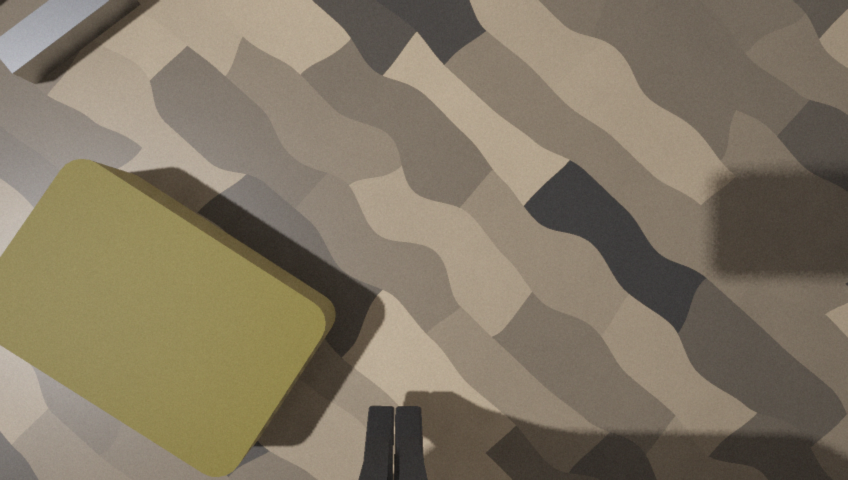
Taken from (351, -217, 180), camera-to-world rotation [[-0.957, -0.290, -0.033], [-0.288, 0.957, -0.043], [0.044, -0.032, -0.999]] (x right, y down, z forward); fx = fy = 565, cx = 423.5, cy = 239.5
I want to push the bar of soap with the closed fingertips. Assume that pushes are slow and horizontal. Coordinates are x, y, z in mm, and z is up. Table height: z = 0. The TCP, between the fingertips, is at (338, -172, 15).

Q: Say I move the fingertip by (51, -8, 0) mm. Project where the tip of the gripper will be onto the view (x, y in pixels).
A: (233, 345)

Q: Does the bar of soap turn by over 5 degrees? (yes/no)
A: no
